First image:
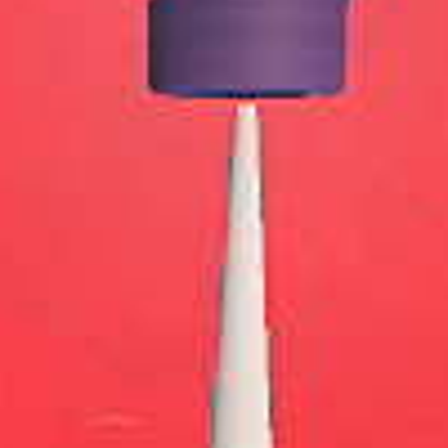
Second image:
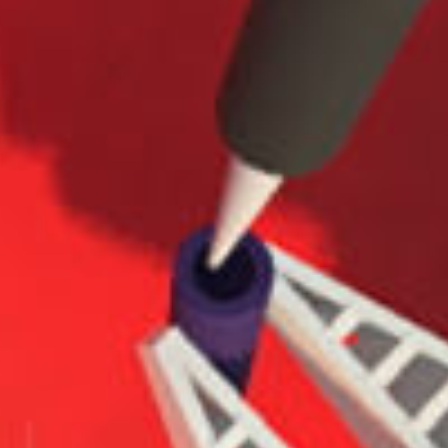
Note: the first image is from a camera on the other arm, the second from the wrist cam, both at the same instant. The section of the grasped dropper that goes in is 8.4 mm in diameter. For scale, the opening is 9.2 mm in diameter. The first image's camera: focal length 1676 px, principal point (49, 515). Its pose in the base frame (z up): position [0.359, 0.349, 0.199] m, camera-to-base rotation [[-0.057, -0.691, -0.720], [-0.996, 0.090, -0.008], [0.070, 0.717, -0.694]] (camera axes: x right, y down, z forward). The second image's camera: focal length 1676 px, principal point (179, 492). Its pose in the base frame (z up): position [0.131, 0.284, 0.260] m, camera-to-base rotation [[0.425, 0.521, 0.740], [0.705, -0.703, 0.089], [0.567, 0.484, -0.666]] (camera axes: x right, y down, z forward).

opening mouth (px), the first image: (245, 94)
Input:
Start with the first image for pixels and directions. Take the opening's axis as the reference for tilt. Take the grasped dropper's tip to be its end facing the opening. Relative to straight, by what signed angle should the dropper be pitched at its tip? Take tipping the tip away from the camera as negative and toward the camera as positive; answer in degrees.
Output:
+6°
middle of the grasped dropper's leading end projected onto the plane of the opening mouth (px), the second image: (213, 262)
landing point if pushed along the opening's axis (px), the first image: (244, 95)
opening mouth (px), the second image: (224, 270)
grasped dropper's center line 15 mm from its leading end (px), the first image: (241, 307)
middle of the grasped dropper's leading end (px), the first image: (244, 106)
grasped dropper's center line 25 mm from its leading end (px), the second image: (240, 203)
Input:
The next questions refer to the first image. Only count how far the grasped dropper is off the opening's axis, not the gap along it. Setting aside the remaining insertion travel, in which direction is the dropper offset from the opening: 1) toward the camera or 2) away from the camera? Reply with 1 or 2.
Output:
2
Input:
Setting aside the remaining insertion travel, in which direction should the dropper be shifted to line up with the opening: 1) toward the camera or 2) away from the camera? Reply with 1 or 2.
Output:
1
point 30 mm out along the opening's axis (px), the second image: (238, 186)
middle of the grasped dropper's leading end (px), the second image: (214, 260)
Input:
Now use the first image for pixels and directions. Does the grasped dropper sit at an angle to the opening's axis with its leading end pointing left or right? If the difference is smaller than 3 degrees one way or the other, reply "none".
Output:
none
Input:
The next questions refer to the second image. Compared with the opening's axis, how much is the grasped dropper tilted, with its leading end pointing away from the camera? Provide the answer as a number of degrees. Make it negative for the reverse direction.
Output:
3
